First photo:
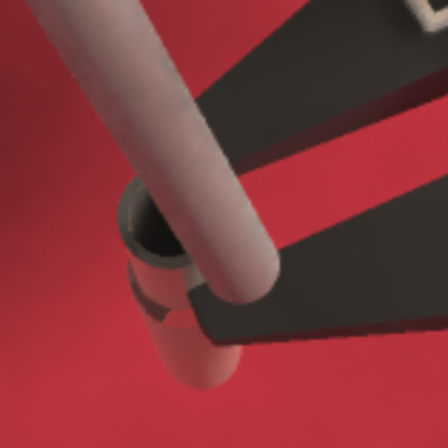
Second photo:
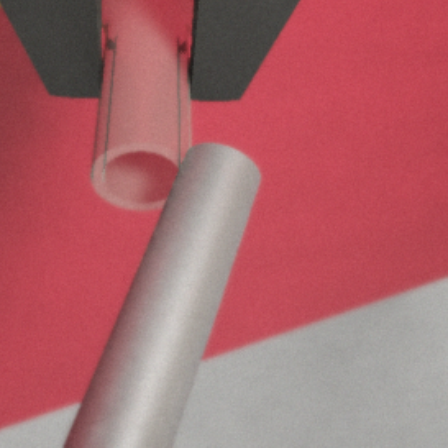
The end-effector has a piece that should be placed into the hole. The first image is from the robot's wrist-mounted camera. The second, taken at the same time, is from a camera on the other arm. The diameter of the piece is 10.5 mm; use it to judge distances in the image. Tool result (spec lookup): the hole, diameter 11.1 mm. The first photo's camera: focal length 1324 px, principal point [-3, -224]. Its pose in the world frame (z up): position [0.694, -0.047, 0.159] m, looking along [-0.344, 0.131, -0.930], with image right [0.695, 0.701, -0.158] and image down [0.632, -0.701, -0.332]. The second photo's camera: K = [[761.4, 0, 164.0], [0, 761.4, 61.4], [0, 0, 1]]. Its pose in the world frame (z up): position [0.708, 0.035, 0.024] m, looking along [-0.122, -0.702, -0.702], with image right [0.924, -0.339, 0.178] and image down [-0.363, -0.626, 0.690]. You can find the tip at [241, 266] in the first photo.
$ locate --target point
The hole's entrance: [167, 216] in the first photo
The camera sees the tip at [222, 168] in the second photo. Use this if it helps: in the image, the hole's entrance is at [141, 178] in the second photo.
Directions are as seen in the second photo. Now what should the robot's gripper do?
Tilt the piece's back end 20° right and 7° toward the camera, pivoting on its tip. Move the piece 11.0 mm left and 5.8 mm away from the camera. Then push it straight in.
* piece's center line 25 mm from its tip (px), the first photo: [186, 174]
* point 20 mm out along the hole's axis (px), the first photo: [158, 180]
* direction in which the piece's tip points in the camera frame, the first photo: [0.39, 0.68, 0.62]
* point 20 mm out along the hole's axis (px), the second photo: [136, 304]
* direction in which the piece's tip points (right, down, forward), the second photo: [0.34, -0.69, 0.64]
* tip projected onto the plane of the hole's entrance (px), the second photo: [221, 148]
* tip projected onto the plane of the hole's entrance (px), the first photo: [241, 271]
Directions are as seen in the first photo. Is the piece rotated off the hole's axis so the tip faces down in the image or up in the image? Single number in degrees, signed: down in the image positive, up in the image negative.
15
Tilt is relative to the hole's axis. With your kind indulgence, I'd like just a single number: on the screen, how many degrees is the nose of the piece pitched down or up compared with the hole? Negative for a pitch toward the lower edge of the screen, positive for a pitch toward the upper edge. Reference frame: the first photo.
-15°
